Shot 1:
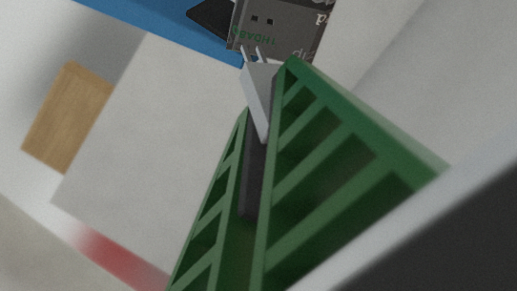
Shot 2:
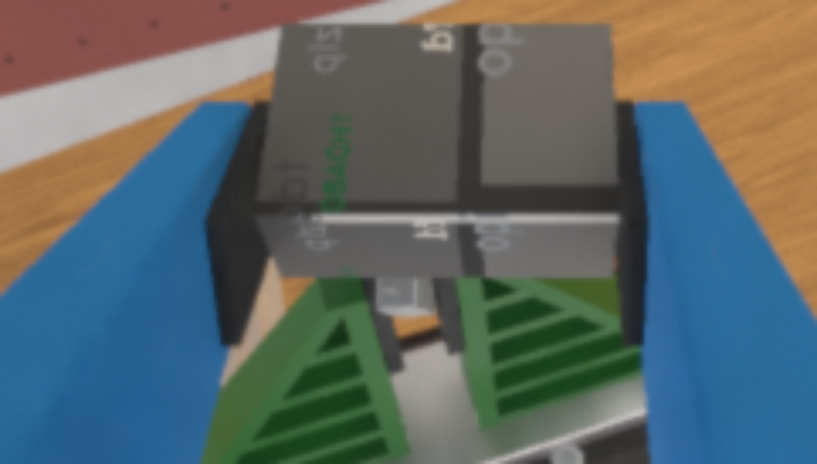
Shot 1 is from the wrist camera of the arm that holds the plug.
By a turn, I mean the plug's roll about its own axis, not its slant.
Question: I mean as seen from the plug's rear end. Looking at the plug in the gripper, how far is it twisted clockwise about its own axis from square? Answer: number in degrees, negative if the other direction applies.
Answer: -13

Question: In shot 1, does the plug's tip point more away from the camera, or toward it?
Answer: away

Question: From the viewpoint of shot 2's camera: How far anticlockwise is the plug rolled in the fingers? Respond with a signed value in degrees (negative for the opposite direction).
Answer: -13
